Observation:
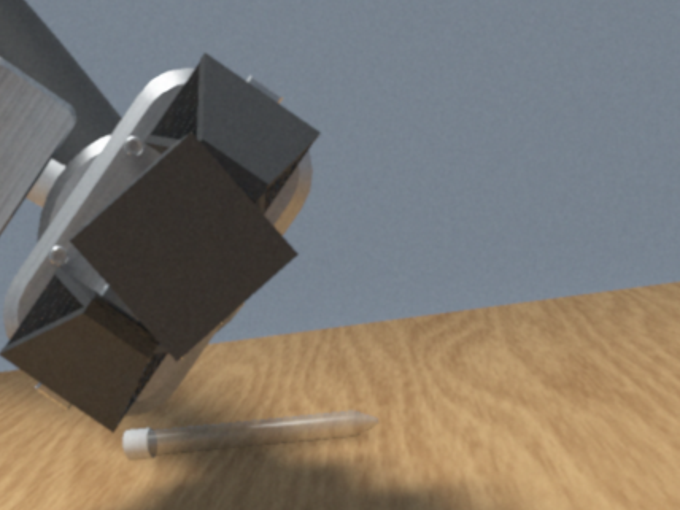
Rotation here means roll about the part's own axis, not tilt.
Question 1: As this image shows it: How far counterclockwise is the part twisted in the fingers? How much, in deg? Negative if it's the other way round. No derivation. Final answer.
-14
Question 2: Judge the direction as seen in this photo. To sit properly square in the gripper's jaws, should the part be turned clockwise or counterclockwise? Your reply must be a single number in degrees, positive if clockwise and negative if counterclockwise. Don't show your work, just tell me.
-14
